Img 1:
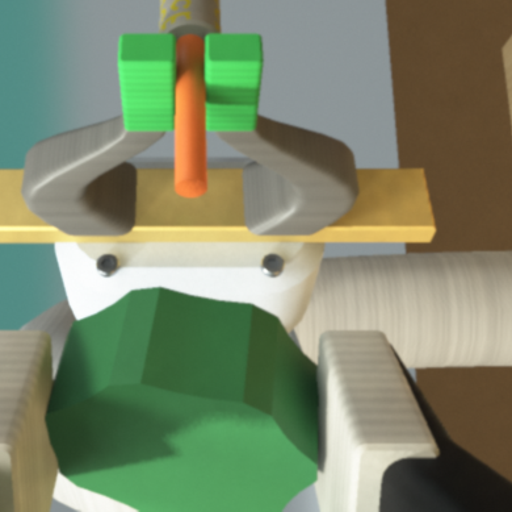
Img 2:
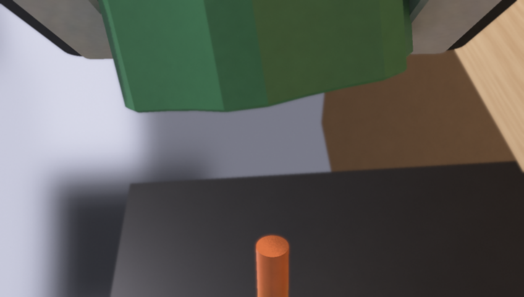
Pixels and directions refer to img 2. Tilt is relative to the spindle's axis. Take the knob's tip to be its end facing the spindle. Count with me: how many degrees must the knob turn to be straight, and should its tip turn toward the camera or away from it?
10 degrees, away from the camera.
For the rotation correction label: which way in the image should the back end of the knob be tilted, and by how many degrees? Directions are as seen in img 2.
Right, 8°
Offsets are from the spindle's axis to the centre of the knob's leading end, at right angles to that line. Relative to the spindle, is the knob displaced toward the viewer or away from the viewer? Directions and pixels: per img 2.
Toward the viewer
